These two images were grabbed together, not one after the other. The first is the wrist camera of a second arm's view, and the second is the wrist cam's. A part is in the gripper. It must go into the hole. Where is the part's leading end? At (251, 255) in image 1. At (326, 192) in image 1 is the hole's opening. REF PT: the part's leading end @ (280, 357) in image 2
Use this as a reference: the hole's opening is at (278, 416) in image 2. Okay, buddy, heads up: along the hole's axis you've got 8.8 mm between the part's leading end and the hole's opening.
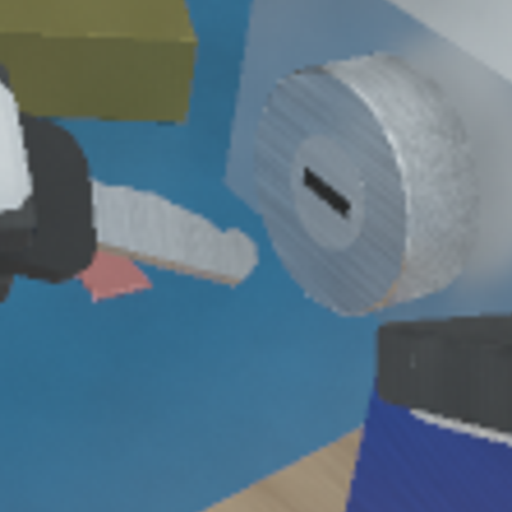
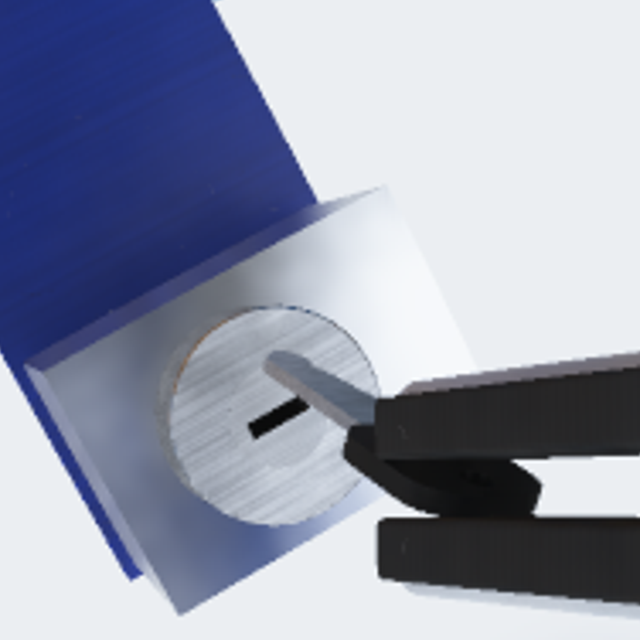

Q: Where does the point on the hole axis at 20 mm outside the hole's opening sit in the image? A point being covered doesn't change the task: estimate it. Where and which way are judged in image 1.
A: (197, 225)

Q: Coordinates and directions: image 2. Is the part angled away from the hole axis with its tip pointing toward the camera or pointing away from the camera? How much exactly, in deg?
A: Toward, 21°

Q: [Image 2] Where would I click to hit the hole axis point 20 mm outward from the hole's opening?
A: (318, 427)

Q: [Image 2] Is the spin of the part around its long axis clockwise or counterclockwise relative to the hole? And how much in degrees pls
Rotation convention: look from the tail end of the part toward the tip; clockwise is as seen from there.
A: Clockwise, 34°

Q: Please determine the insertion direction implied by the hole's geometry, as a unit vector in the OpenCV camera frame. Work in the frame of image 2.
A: [-0.22, -0.15, 0.96]

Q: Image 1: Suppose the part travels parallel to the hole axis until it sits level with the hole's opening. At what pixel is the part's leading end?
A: (305, 241)

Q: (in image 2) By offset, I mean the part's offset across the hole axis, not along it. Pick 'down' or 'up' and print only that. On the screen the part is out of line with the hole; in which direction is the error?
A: up

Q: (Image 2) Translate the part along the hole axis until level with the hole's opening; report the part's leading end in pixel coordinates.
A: (264, 355)

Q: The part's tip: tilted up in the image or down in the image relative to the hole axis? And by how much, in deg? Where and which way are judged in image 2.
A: Up, 15°

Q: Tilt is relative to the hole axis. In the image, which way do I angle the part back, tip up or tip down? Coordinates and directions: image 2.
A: Tip down

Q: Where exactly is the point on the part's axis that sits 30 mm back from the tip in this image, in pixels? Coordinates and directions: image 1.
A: (64, 204)

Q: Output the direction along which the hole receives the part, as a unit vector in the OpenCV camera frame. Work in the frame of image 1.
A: [0.83, -0.19, 0.53]

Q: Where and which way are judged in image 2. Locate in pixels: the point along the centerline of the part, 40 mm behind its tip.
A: (459, 480)

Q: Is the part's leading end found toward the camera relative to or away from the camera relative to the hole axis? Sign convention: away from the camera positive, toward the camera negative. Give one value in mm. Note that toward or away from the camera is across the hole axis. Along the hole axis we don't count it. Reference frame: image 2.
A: -3.9

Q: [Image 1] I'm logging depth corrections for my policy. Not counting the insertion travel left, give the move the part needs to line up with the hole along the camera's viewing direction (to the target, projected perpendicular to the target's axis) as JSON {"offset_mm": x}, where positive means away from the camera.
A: {"offset_mm": -7.2}

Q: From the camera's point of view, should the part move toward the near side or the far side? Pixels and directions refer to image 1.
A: Toward the near side.
